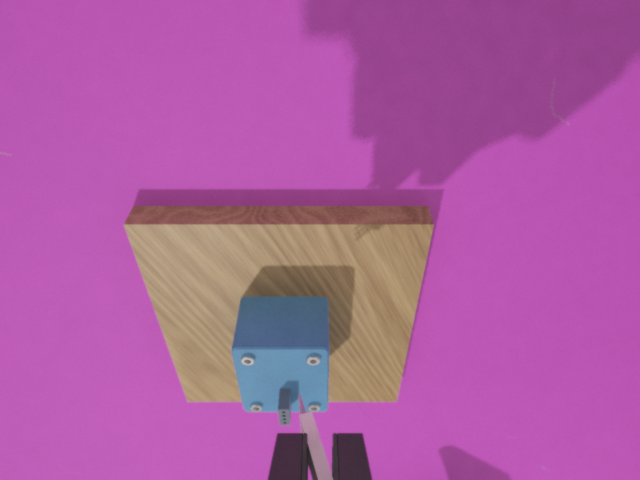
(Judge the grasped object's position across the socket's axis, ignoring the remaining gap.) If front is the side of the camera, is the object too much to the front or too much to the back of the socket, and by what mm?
Too much to the front, 32.1 mm.

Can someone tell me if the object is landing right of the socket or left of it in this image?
It's landing right of it.

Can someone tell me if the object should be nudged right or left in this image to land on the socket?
It should be nudged left.

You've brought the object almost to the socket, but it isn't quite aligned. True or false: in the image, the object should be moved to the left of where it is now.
True

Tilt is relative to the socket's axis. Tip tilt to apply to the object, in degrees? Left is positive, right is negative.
-15°

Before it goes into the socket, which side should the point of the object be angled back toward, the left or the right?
It should be angled back toward the right.

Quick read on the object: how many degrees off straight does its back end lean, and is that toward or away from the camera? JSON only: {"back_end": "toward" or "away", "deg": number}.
{"back_end": "toward", "deg": 9}

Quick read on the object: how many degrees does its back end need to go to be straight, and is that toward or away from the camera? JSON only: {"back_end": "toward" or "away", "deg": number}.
{"back_end": "away", "deg": 9}

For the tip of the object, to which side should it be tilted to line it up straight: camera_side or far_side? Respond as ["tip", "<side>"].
["tip", "camera_side"]
